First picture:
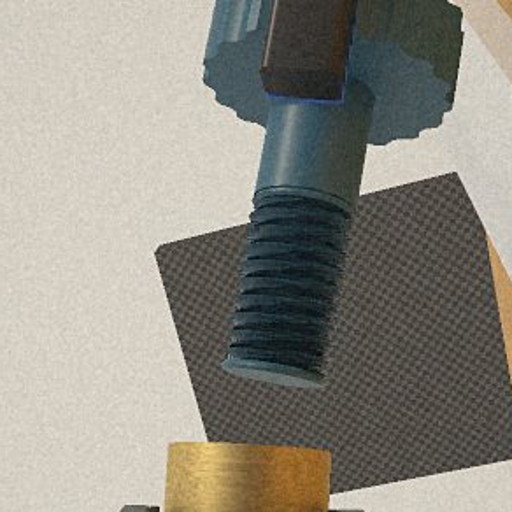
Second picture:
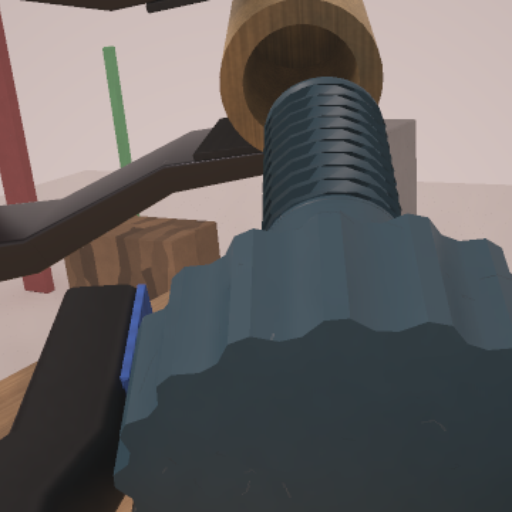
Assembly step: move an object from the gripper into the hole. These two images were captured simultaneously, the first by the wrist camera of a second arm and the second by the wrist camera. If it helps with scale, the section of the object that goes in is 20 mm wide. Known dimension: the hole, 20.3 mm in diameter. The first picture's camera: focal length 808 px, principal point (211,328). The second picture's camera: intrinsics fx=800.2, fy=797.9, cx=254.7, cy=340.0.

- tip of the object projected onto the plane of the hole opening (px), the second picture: (320,101)
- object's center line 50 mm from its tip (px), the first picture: (319,121)
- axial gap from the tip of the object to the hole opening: 12.9 mm
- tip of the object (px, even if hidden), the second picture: (323,130)
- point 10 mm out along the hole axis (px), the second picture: (302,105)
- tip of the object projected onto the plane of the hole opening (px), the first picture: (270,450)
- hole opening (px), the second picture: (300,84)
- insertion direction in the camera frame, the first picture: [-0.06, 0.98, -0.19]
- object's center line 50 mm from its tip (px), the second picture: (340,348)
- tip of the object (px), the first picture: (273,378)
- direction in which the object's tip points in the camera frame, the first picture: [-0.19, 0.97, -0.15]
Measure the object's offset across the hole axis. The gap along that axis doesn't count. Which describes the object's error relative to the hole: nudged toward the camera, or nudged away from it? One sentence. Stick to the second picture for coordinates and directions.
It's nudged away from the camera.
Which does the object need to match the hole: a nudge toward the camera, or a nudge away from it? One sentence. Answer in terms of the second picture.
It needs a nudge toward the camera.
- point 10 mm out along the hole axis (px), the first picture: (251,391)
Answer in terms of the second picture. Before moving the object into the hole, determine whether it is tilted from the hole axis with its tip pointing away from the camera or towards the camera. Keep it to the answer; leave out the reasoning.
towards
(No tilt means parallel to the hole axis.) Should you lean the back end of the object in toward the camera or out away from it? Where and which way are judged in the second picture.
toward
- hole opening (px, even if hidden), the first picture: (248,448)
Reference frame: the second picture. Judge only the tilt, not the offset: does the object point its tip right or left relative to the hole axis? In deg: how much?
right, 1 degree
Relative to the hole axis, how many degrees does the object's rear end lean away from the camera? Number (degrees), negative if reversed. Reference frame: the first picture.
-2
